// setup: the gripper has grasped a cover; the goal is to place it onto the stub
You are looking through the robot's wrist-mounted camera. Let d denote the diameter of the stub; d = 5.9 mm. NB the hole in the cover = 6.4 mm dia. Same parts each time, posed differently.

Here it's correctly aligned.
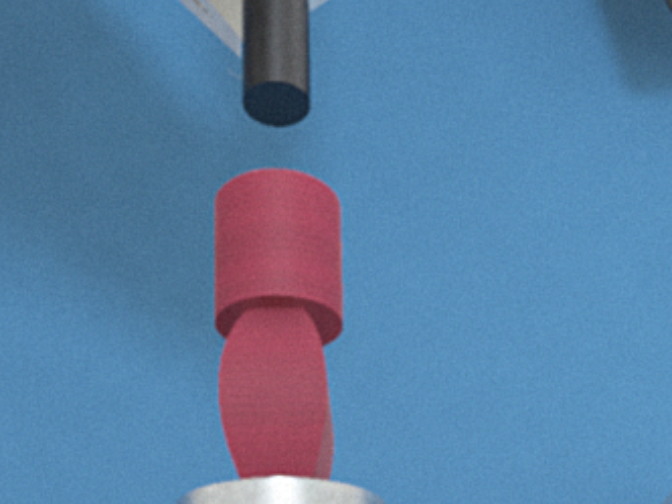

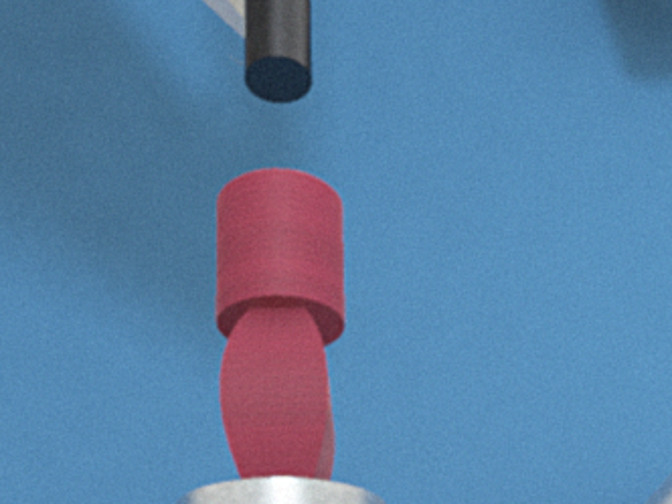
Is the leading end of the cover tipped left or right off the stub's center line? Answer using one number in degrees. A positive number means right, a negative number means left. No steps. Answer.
0.2

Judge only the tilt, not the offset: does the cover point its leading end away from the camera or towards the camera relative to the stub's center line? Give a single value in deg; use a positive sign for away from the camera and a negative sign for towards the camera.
0.0

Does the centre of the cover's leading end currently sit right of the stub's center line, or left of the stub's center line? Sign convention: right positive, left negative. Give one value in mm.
0
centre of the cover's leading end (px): (280, 204)

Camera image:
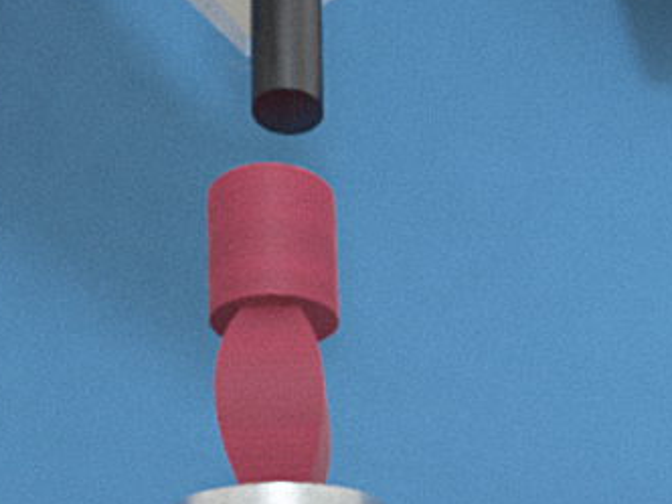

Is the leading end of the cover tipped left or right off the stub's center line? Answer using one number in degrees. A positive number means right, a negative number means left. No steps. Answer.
-0.8

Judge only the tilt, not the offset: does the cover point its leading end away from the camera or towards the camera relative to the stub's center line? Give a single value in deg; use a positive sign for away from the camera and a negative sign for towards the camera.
-1.1

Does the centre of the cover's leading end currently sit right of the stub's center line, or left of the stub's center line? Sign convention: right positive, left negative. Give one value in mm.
-1
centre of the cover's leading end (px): (271, 197)

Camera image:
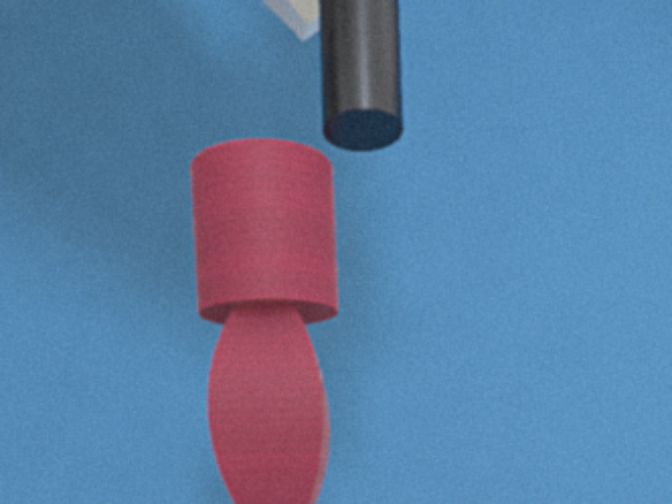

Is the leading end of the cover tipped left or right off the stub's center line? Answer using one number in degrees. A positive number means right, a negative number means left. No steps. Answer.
-0.7

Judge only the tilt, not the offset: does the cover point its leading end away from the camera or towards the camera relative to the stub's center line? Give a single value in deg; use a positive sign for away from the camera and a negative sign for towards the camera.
-8.5

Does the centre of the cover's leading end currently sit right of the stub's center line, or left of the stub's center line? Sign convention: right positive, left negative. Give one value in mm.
-7
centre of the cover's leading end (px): (261, 164)

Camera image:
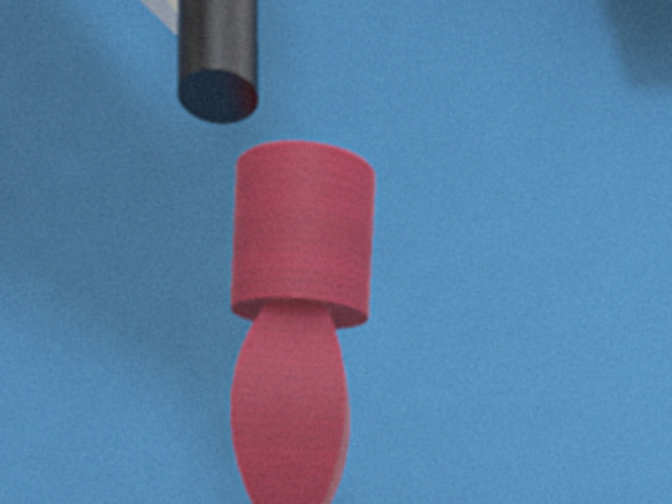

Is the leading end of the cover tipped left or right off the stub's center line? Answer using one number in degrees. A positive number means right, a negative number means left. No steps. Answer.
3.0

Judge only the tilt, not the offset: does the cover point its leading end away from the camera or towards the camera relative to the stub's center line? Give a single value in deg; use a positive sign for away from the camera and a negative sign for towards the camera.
-14.2

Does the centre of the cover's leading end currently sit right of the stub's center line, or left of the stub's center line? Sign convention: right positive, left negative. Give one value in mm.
6
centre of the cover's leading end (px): (306, 168)

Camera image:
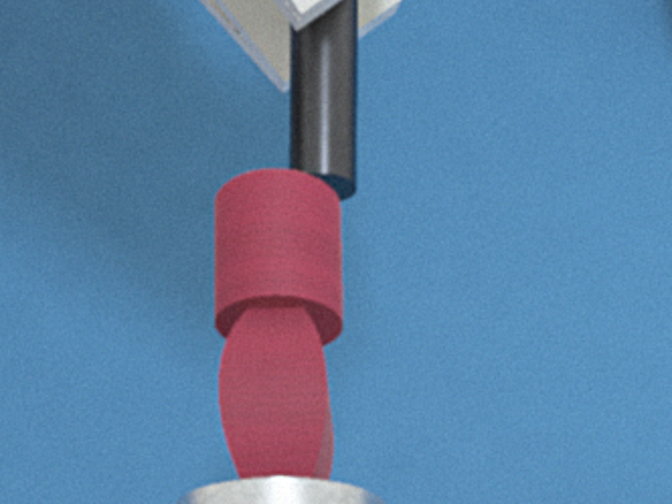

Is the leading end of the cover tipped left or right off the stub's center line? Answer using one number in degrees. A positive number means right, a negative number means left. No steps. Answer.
-1.3

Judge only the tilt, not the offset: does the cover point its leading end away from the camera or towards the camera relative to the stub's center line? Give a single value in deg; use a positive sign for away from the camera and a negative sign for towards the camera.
9.4

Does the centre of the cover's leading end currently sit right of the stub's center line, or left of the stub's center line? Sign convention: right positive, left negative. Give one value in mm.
-4
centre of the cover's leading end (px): (277, 204)

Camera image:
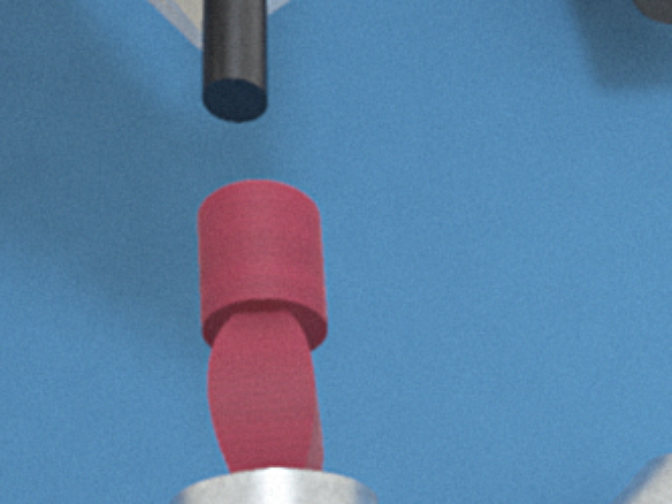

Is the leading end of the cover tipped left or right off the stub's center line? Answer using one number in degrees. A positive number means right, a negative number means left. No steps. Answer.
-2.1

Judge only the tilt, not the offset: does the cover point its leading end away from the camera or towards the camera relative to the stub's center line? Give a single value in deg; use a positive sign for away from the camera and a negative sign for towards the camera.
3.8

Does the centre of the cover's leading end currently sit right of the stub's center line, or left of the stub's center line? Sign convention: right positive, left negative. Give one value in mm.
2
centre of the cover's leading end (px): (259, 217)

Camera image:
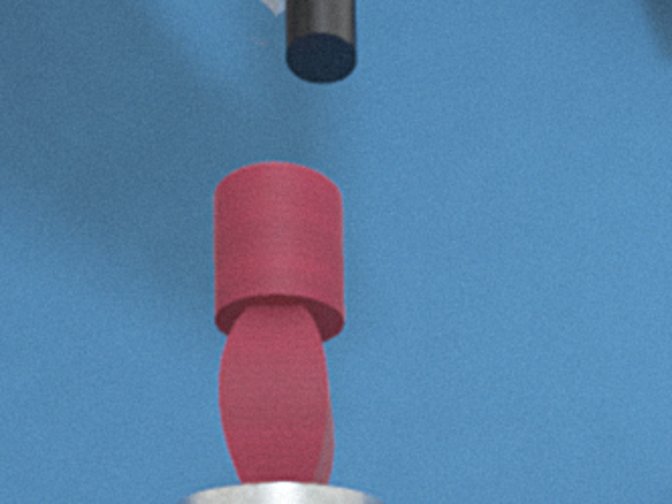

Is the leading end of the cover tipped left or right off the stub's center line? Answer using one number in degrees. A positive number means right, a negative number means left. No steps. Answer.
0.1

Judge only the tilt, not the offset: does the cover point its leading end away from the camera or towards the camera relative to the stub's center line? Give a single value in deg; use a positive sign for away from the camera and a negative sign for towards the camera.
-1.6

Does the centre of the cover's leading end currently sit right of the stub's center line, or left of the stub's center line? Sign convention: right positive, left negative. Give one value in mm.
-4
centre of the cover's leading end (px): (278, 197)
